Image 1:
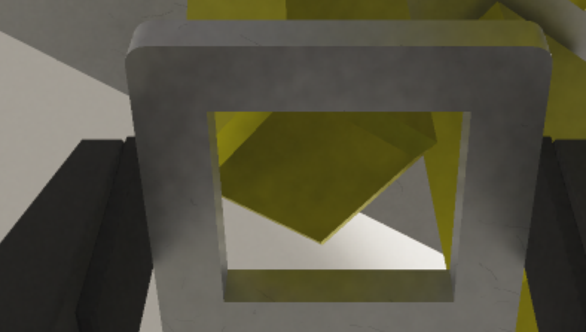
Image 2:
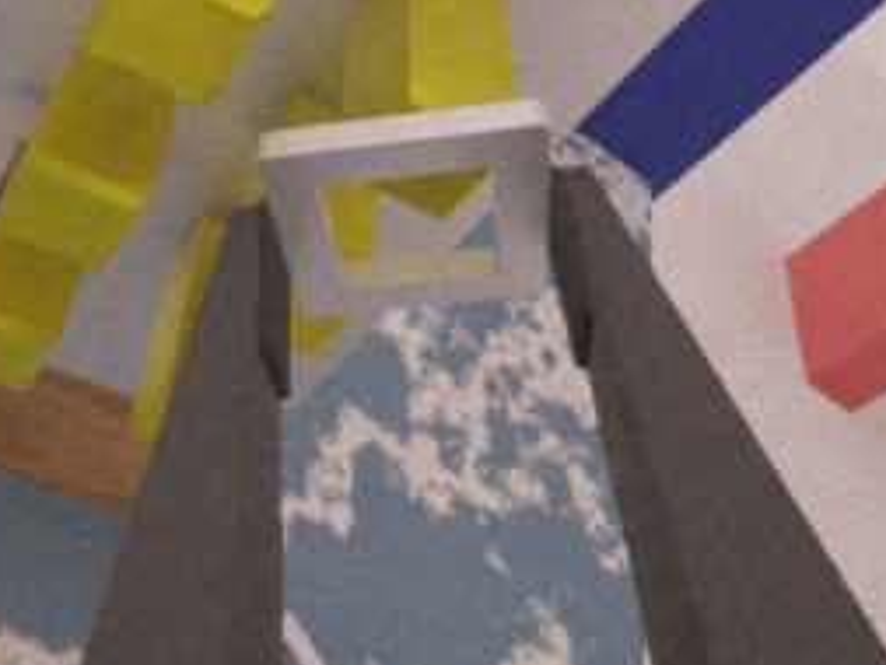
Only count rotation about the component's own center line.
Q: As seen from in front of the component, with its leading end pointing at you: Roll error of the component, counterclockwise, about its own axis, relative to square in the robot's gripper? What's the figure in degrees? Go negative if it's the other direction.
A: 0
